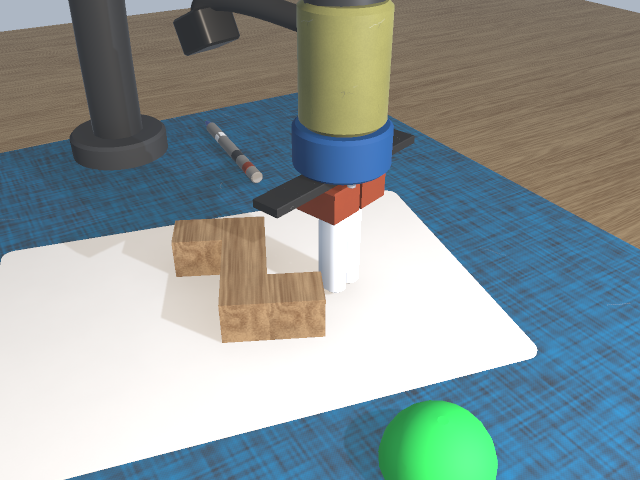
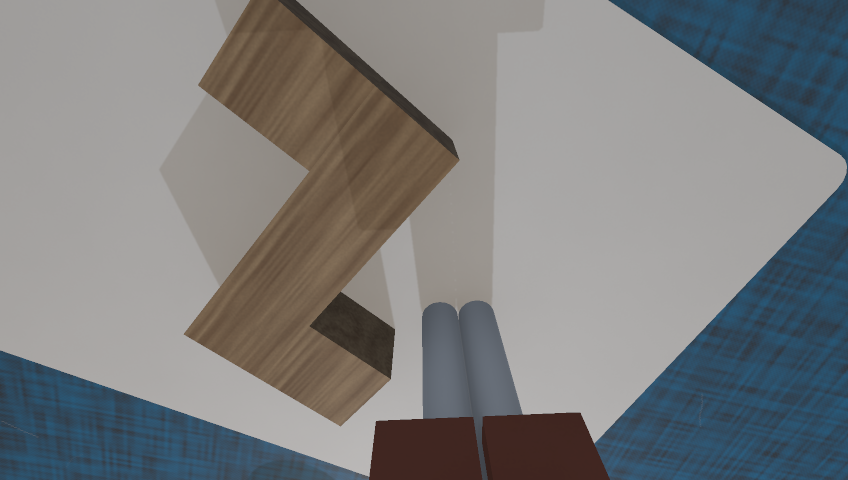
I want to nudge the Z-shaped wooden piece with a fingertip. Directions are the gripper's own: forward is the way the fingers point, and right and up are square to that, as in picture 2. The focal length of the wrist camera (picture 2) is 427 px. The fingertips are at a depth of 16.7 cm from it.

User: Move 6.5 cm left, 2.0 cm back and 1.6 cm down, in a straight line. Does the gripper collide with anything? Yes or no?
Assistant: Yes
